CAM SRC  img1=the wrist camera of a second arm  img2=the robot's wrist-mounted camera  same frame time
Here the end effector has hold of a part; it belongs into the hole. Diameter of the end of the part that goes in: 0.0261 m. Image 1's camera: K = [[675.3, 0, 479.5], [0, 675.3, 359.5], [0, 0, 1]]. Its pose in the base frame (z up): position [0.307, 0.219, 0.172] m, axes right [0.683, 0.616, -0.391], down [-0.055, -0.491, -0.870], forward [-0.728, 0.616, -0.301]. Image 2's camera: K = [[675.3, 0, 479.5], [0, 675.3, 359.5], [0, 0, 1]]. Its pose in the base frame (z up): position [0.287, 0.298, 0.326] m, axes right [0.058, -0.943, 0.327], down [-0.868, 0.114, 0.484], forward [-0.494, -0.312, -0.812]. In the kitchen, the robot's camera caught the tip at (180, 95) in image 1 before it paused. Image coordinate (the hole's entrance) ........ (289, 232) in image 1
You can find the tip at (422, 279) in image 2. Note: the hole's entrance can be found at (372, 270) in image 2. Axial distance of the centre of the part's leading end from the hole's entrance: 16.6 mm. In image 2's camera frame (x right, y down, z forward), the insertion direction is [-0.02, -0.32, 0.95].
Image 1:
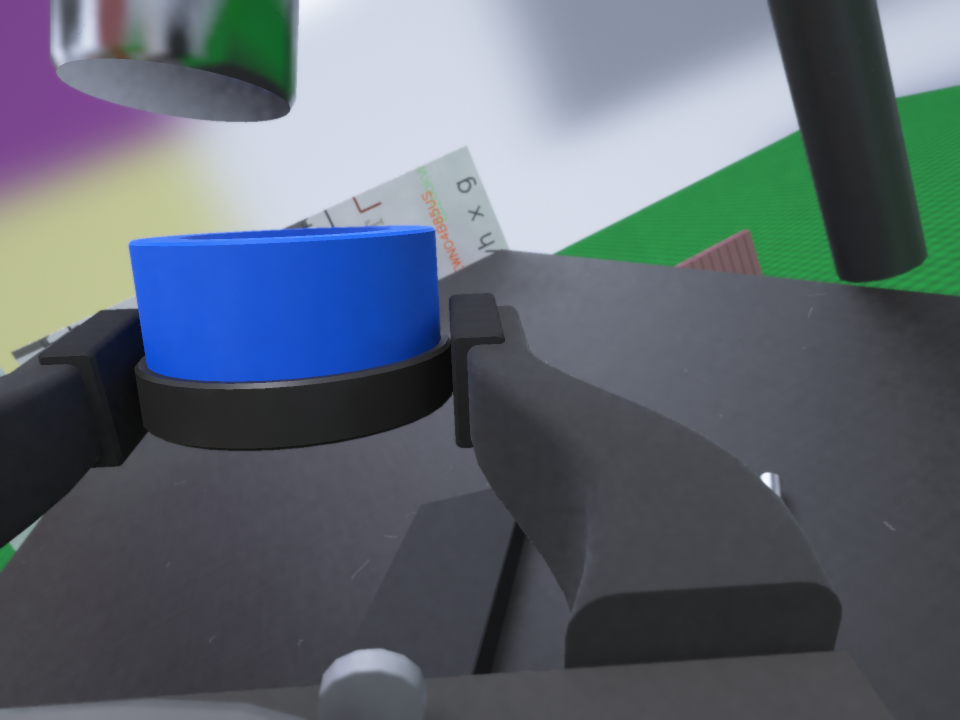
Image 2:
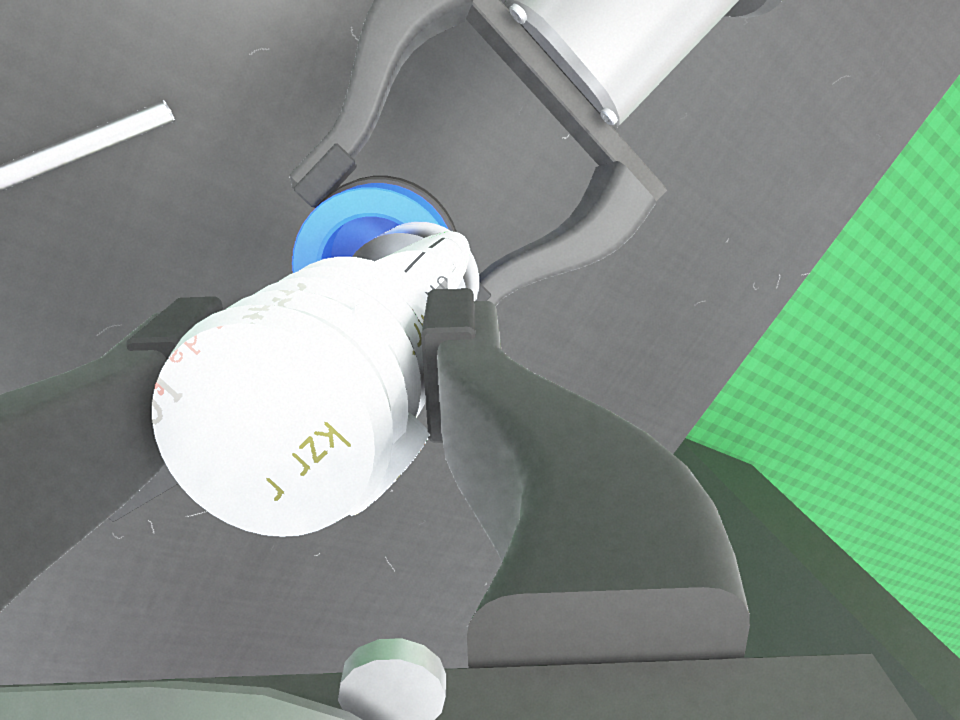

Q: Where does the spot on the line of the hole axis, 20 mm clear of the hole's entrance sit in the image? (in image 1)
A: (274, 78)
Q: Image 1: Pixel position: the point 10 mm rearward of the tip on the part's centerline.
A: (182, 5)
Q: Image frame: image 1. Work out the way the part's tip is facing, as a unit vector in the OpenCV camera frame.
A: [-0.06, 0.99, 0.10]
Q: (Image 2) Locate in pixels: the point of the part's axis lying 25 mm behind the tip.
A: (393, 307)
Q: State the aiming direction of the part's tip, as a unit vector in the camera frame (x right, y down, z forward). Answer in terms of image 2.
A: [0.14, -0.33, 0.93]
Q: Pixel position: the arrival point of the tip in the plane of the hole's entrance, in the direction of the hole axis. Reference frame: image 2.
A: (427, 265)
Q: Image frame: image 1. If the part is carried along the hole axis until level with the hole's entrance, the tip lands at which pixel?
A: (199, 239)
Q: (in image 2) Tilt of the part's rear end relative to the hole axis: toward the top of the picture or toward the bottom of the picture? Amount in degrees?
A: 1° down
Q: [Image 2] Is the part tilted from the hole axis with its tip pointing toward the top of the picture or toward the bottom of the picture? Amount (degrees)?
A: 1° up
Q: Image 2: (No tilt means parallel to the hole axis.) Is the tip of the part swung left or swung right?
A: It's swung right.
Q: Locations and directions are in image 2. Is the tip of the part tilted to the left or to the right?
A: The tip is tilted to the right.
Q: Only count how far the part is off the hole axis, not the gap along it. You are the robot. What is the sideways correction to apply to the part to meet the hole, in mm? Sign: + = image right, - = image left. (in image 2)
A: -13.5 mm
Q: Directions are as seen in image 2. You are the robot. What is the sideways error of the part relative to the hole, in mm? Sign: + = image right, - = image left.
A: +13.5 mm
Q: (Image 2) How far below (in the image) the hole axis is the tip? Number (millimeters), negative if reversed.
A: -1.2
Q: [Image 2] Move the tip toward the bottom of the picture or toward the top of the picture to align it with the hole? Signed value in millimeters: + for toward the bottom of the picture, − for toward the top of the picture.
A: 1.2
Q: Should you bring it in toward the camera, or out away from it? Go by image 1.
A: Out away from it
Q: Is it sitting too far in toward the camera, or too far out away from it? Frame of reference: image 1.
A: Too far in toward the camera
